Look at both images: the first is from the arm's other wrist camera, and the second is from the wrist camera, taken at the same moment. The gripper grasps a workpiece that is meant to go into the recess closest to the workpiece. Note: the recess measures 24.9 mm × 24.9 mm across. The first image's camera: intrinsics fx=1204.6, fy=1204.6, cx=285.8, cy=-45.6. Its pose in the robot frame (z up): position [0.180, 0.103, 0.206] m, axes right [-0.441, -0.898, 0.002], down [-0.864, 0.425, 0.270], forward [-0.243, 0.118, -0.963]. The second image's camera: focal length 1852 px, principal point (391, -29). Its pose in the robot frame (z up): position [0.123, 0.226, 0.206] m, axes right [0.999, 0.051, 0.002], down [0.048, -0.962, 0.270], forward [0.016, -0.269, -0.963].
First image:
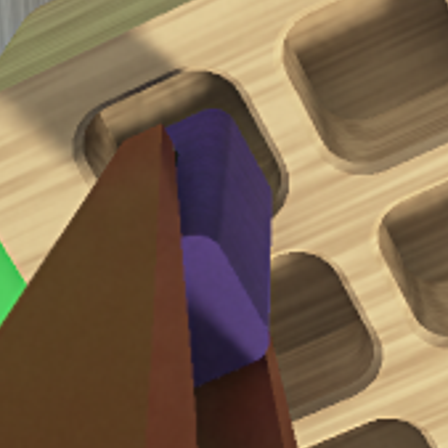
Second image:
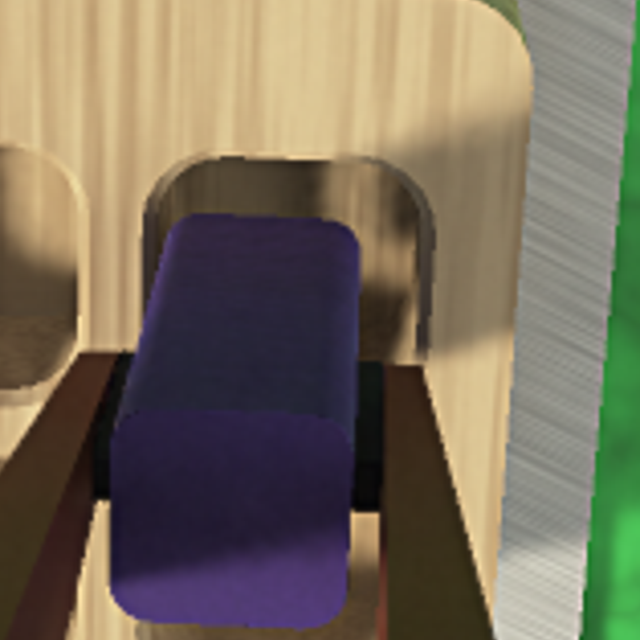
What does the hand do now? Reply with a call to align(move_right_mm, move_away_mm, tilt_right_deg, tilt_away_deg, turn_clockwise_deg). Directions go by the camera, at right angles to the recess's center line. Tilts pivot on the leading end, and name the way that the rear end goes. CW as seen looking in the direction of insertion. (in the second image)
align(2.1, -1.5, 0, 0, 0)

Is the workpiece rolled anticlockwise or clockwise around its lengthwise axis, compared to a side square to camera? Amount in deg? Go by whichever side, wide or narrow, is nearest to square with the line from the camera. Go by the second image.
6° anticlockwise

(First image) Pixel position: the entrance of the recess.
(181, 166)

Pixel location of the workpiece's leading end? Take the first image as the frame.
(196, 179)

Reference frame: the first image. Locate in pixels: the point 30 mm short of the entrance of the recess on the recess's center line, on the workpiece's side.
(161, 275)

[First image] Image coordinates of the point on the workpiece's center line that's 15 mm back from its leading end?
(188, 230)

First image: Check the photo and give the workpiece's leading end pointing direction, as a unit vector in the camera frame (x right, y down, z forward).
[0.00, -0.27, 0.96]

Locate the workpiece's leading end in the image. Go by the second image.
(261, 305)

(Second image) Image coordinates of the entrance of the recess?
(286, 288)

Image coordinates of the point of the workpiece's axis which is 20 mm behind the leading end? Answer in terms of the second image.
(245, 412)

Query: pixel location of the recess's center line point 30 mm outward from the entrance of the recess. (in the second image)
(266, 456)

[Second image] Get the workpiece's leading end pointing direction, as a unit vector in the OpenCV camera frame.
[0.00, -0.27, 0.96]

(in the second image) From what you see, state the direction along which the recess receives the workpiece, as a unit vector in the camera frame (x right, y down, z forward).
[0.00, -0.27, 0.96]

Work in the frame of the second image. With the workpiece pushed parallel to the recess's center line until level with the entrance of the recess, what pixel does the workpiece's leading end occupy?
(262, 300)

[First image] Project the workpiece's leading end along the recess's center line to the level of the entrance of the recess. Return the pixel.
(196, 175)
